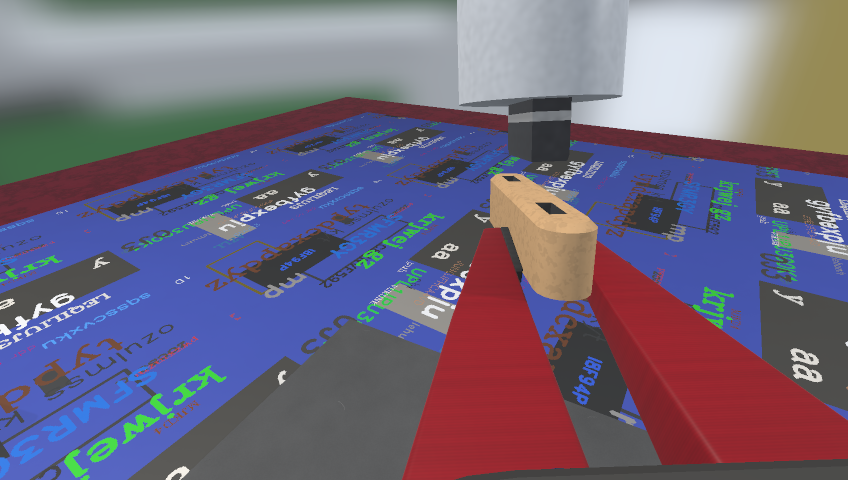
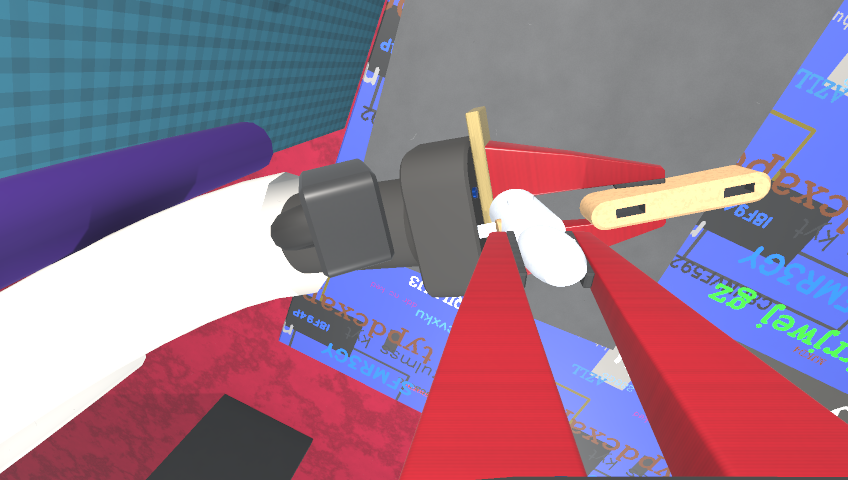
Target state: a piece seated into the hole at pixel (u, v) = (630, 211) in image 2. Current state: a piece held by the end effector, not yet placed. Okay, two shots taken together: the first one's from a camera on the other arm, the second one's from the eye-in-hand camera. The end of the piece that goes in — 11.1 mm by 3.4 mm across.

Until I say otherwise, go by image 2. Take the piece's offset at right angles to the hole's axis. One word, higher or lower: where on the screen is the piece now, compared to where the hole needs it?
higher
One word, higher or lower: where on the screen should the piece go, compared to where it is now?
lower
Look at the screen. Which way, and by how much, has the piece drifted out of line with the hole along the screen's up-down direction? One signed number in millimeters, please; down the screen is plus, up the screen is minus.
-7.1 mm
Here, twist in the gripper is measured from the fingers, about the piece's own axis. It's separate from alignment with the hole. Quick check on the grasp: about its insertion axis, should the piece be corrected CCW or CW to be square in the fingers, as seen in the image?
CW
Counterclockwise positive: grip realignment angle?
-11°
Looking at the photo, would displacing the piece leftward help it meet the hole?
No
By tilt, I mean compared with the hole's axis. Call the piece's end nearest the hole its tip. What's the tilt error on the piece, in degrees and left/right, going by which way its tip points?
2° left
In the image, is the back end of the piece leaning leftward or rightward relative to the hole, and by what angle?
Rightward, 2°
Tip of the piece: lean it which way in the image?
Right
